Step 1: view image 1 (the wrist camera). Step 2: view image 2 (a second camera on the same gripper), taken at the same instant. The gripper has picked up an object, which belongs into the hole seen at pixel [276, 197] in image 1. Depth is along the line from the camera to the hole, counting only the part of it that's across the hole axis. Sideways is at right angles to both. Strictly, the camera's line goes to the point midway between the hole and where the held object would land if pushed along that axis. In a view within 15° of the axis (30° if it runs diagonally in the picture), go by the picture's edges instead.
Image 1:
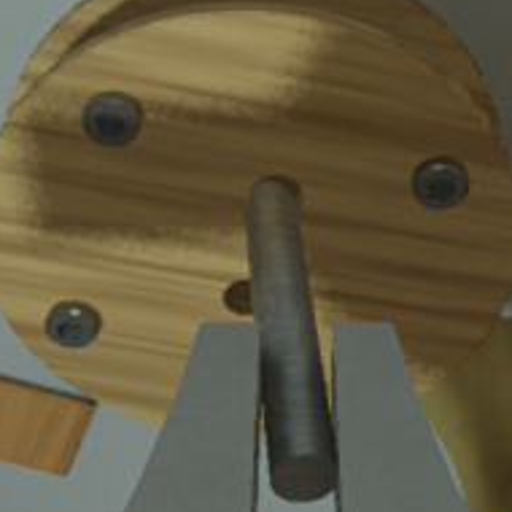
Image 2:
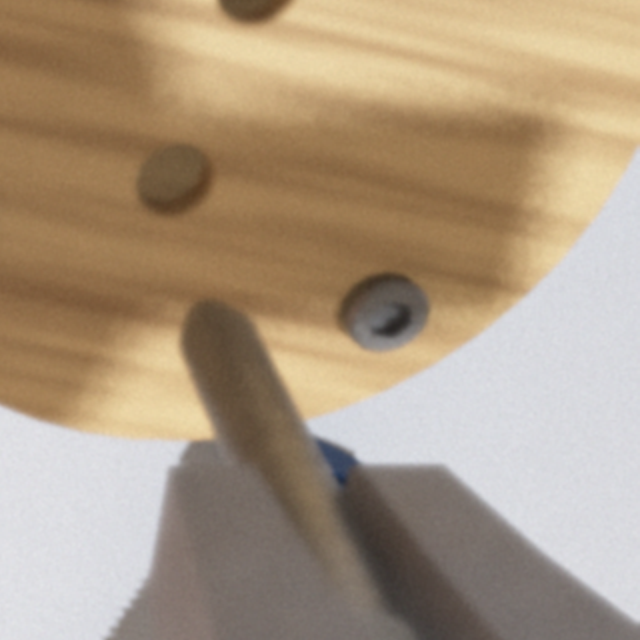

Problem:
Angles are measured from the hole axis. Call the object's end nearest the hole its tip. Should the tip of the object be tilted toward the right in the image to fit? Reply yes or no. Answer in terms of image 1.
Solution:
yes

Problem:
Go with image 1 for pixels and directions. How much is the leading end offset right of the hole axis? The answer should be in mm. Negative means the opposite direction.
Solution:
-0.9

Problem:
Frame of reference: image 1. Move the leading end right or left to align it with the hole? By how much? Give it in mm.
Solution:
Right, 0.9 mm

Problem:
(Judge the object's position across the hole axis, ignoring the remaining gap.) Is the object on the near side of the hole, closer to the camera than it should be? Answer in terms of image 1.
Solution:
Yes

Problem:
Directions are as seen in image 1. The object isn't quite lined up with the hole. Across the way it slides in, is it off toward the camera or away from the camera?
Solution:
toward
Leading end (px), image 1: (268, 193)
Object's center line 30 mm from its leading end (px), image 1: (297, 423)
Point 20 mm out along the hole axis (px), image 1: (273, 325)
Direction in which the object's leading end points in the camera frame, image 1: [-0.10, -0.49, 0.87]
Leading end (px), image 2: (207, 318)
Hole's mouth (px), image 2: (175, 180)
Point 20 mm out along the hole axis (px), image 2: (273, 312)
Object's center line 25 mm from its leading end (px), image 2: (306, 531)
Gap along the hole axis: 8.5 mm
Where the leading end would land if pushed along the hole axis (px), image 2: (171, 263)
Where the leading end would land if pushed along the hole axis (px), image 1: (270, 145)
